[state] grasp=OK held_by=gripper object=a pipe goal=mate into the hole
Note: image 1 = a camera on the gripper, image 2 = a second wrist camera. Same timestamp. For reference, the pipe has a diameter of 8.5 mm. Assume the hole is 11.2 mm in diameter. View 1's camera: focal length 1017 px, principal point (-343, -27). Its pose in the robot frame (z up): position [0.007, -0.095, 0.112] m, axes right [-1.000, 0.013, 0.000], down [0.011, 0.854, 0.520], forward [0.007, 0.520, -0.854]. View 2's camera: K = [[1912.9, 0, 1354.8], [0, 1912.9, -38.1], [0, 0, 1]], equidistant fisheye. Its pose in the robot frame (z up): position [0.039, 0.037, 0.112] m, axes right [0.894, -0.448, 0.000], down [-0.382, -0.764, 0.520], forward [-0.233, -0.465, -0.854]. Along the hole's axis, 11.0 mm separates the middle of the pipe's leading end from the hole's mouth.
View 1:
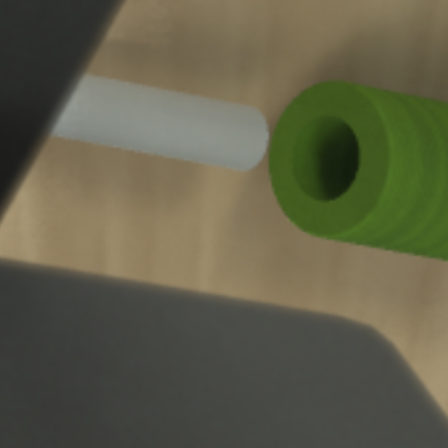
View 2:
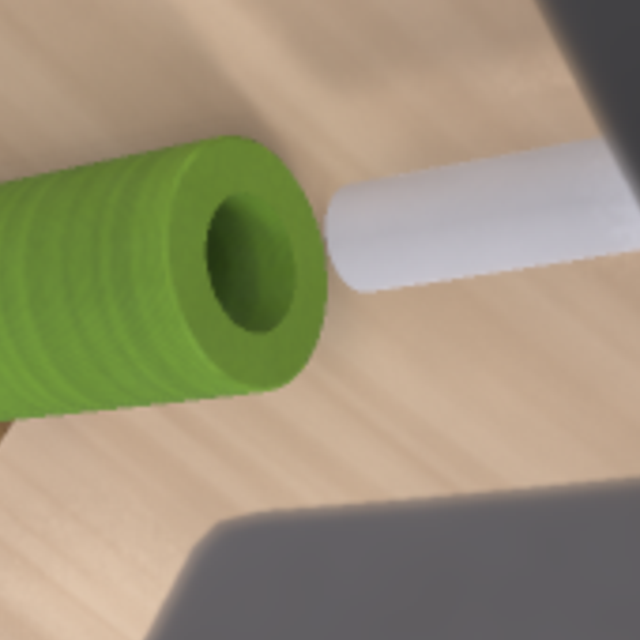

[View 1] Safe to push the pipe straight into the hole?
Yes. It's lined up and straight, so guide it straight in.

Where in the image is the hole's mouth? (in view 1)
(324, 157)

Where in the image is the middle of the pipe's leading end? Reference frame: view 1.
(244, 138)

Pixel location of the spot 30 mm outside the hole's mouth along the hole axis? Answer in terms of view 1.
(112, 117)

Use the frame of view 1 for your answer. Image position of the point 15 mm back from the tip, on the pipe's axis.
(138, 117)

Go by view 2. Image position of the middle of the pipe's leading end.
(359, 237)

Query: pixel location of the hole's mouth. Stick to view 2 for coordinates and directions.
(251, 262)

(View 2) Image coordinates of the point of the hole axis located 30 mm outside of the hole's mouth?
(554, 212)

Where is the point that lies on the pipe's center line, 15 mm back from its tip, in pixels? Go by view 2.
(514, 211)

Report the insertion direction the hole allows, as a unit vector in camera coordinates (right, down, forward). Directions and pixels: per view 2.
[-0.98, 0.19, 0.11]

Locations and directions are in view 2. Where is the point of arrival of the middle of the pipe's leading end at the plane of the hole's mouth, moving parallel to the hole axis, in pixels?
(256, 255)

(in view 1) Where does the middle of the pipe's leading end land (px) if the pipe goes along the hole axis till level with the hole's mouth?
(320, 152)
